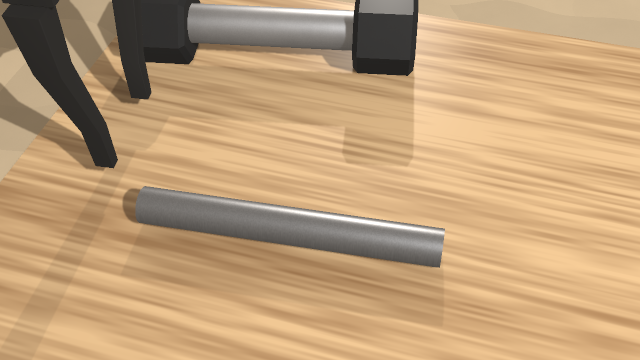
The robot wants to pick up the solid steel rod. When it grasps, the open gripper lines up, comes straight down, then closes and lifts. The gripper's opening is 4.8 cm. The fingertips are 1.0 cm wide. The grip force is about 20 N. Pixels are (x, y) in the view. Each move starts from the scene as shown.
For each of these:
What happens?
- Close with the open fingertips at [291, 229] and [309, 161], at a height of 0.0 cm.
A finger hits the solid steel rod on the way in.
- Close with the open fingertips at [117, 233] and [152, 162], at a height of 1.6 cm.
It slips out of the fingers as they lift.
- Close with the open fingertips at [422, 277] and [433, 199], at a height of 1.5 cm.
It slips out of the fingers as they lift.
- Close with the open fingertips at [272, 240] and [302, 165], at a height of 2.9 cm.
The fingers miss it, and close on air.
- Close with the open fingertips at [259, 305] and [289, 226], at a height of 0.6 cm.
A finger hits the solid steel rod on the way in.
